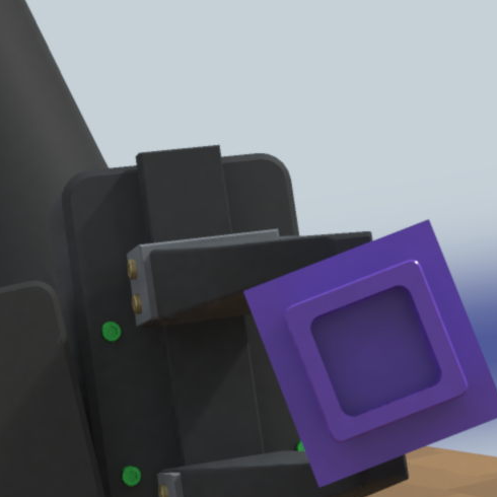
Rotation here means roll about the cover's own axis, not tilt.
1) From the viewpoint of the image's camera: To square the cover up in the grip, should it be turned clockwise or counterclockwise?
clockwise
